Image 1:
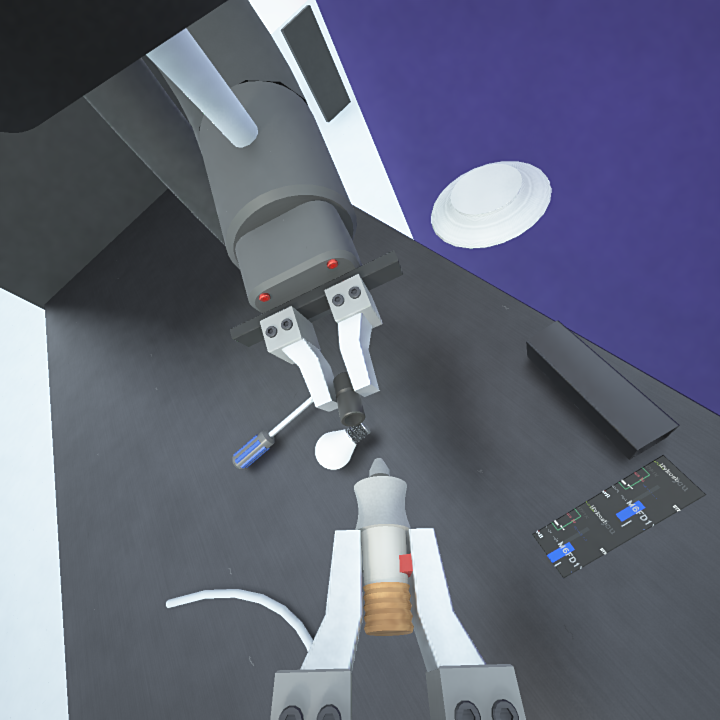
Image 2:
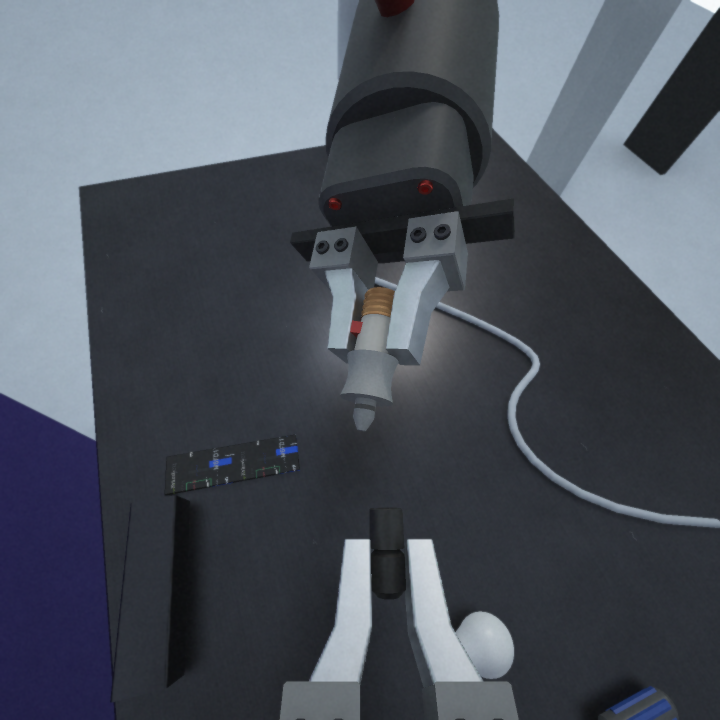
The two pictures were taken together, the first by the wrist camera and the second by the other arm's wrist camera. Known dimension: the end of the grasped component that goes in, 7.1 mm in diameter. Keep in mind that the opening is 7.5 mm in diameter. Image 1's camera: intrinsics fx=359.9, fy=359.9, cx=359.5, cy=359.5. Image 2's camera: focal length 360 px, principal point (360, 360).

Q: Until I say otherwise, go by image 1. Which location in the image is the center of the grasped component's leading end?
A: (378, 459)

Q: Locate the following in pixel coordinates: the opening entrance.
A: (353, 419)

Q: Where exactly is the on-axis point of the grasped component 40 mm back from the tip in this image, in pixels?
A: (386, 590)

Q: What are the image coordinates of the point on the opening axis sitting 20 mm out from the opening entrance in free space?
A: (362, 463)

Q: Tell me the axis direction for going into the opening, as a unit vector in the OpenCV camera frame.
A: [-0.19, -0.71, 0.68]

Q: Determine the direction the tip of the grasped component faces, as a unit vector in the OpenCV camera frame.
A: [-0.02, -0.73, 0.68]

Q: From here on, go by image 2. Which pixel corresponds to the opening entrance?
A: (385, 508)

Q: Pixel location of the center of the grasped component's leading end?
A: (361, 430)

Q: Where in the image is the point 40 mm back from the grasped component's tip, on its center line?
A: (378, 319)

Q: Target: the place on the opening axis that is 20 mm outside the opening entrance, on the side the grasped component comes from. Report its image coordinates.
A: (383, 443)

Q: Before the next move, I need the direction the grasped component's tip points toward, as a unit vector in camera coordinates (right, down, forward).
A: [-0.16, 0.94, -0.30]

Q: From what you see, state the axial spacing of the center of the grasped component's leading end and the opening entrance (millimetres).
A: 23.7 mm

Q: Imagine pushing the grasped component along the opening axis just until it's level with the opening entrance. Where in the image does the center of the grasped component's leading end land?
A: (362, 508)

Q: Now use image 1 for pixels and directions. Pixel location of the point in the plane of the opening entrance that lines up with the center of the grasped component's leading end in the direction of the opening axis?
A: (365, 407)

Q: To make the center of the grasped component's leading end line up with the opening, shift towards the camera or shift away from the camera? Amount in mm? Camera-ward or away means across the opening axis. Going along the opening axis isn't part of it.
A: away, 6.8 mm

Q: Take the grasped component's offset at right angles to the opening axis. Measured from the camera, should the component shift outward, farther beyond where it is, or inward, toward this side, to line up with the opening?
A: Outward

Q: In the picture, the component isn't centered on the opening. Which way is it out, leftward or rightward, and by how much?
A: Rightward, 5.9 mm

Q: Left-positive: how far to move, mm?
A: 5.9 mm
